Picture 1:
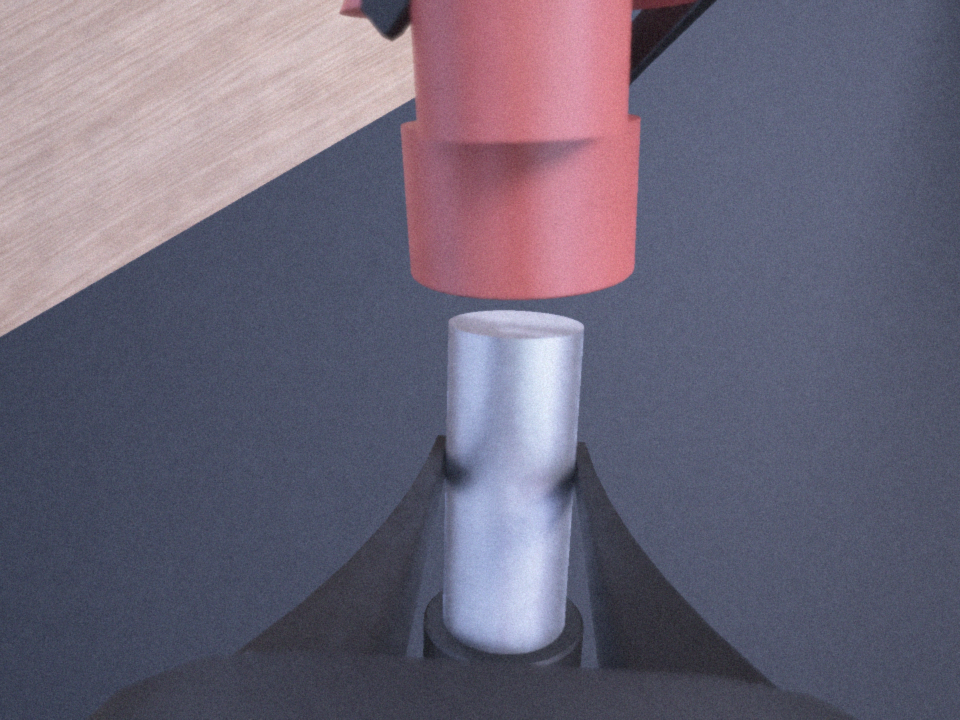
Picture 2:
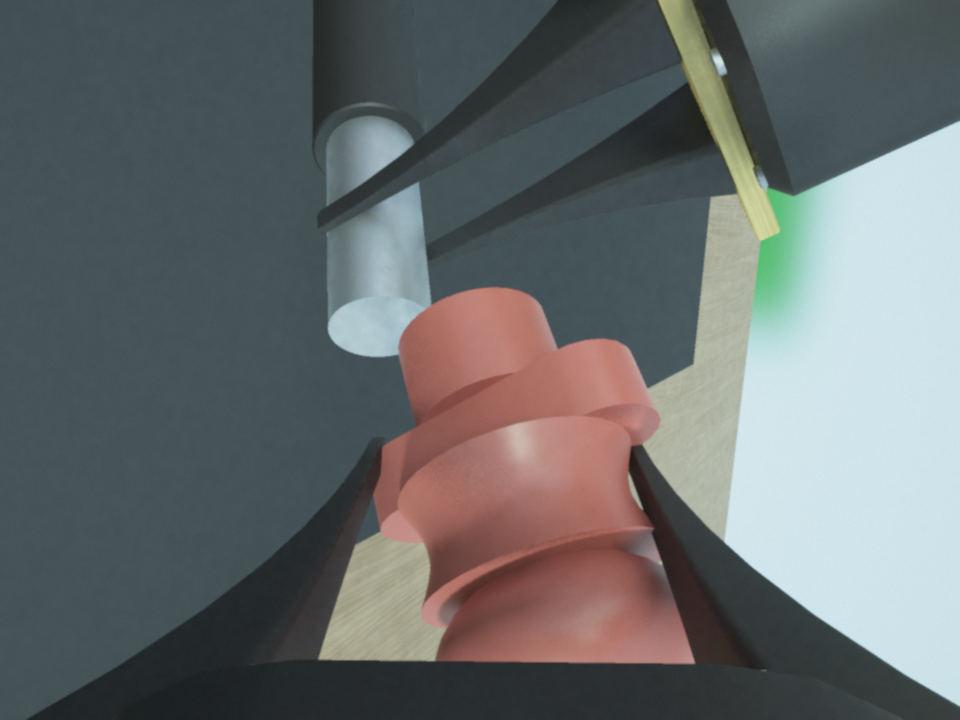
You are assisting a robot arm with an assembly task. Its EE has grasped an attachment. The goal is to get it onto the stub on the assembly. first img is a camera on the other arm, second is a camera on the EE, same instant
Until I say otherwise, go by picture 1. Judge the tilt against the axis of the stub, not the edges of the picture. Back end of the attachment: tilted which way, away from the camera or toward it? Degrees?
Toward the camera, 7.2°
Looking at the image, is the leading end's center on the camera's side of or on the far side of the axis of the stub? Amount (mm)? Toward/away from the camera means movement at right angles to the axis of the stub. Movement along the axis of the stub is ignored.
Camera's side, 23.4 mm
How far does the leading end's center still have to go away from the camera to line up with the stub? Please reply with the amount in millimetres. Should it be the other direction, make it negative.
23.4
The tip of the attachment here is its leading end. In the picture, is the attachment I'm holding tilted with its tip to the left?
No
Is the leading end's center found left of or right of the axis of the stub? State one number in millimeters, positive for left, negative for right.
-0.5
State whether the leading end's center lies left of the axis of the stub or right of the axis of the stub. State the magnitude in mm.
Right, 0.5 mm
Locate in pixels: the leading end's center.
[521, 268]
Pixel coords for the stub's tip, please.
[516, 323]
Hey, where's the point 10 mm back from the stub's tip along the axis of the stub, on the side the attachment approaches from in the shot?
[518, 267]
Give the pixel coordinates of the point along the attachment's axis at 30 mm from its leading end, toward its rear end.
[518, 42]
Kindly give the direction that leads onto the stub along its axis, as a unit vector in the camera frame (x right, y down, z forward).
[-0.03, 0.97, 0.25]
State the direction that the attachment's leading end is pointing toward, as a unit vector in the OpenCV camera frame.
[0.04, 0.93, 0.37]
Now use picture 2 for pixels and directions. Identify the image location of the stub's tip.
[381, 328]
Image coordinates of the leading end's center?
[471, 336]
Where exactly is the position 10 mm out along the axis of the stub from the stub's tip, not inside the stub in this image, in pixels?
[383, 364]
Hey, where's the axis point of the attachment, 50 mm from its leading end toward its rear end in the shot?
[541, 561]
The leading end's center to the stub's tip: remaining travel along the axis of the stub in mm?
13.1 mm
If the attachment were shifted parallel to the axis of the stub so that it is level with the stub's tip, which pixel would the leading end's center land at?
[465, 287]
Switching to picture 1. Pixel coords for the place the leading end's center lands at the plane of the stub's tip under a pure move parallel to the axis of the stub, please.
[517, 355]
